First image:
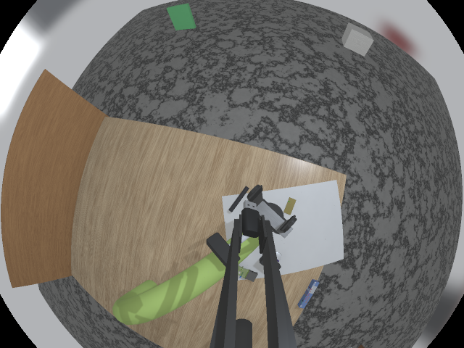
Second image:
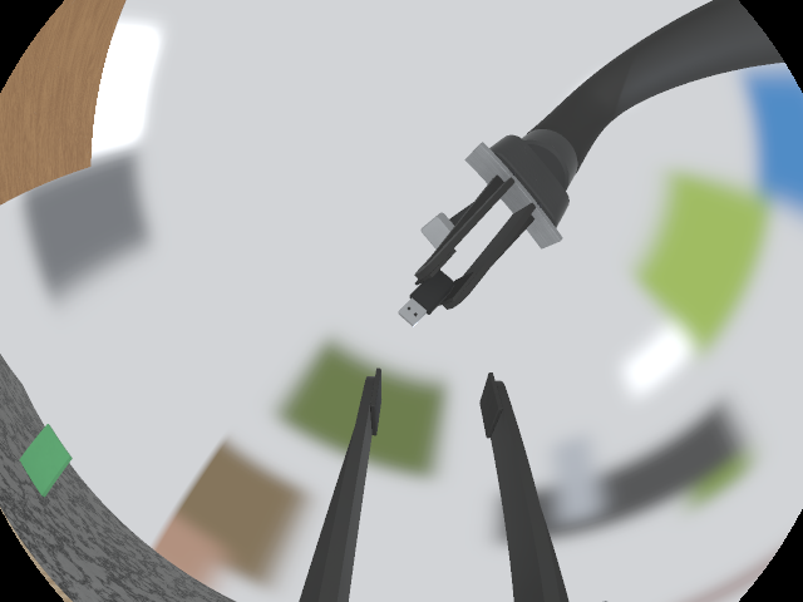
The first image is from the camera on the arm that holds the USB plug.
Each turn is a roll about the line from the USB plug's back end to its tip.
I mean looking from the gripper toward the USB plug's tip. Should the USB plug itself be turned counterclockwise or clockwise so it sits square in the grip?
Counterclockwise
